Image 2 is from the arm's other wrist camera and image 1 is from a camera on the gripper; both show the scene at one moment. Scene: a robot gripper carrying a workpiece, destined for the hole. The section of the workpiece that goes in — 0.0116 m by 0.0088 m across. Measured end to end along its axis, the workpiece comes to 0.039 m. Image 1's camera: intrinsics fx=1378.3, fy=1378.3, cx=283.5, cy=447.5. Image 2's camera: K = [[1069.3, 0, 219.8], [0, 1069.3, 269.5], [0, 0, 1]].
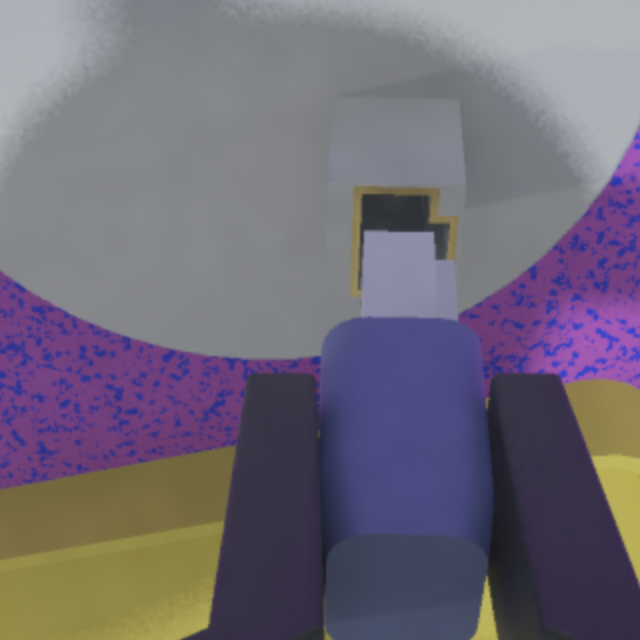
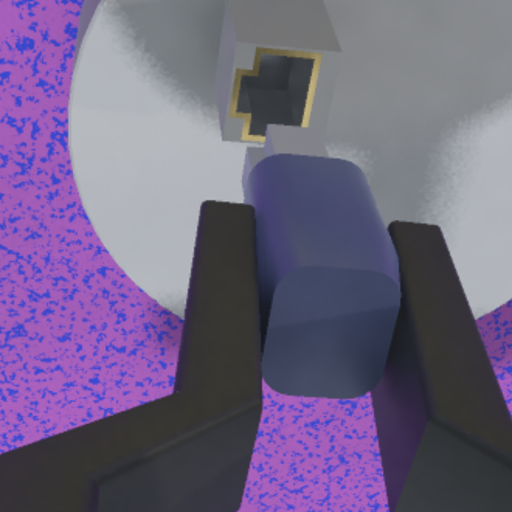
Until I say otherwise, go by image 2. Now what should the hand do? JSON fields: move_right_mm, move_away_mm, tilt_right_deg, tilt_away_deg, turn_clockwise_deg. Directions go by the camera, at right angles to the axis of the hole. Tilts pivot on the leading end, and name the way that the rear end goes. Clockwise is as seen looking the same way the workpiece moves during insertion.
{"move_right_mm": 1.4, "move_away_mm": -3.7, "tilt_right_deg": -1, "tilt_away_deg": 5, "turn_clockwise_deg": 0}
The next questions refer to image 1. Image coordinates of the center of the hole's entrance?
(393, 244)
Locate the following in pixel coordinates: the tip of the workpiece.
(395, 277)
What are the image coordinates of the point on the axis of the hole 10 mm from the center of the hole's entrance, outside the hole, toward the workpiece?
(393, 299)
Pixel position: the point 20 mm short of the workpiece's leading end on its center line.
(399, 424)
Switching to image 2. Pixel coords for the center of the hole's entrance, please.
(280, 97)
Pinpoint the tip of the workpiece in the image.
(285, 167)
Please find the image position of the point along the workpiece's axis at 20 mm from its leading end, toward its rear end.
(305, 242)
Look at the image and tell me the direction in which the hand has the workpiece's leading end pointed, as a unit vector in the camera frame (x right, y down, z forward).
[-0.06, -0.51, 0.86]
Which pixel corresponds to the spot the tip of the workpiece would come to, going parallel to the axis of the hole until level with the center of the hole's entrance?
(276, 123)
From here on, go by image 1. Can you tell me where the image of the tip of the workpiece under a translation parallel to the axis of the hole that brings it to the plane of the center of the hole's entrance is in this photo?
(394, 211)
